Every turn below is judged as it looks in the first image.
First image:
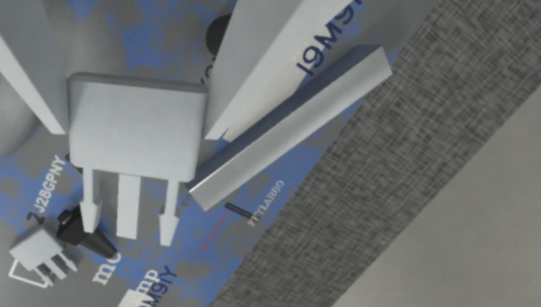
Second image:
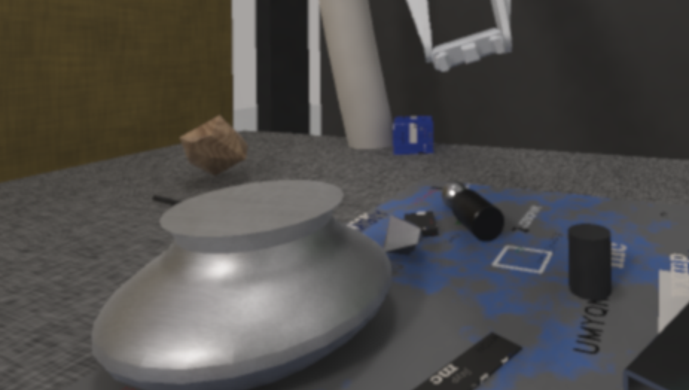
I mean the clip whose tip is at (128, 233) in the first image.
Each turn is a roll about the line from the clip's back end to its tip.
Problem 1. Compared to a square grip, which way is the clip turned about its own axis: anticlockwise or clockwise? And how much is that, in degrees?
Clockwise, 11°
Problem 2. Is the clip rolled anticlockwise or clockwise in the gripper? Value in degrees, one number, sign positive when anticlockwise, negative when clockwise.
-11
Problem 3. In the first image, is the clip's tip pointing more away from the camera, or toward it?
Away
